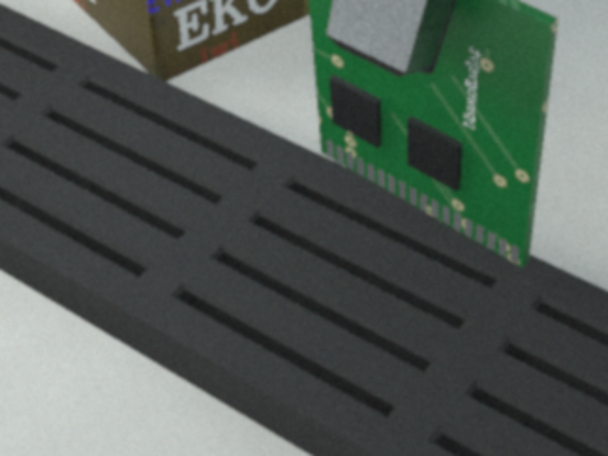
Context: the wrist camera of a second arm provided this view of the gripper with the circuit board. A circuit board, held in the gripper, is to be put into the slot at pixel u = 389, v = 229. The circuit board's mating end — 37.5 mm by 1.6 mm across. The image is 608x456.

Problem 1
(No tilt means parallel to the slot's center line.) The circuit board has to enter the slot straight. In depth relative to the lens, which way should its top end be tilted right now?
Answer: Away from the lens

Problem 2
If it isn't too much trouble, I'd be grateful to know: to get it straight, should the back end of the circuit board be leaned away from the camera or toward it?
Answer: Away

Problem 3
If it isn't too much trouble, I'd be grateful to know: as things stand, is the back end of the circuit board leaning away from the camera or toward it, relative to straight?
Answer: Toward

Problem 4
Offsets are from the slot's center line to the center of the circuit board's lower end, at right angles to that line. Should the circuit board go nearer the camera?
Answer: No

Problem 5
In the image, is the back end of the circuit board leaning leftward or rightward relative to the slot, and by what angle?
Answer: Leftward, 3.0°

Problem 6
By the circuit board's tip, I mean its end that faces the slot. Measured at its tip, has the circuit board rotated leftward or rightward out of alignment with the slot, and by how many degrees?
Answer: Rightward, 3.0°

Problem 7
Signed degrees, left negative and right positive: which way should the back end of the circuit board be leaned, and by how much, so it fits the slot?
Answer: +3.0°

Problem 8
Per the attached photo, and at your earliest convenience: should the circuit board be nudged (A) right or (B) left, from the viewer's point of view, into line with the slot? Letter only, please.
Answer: B

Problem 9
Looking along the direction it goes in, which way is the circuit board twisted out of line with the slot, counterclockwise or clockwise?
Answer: It's twisted 4.9° clockwise out of line.
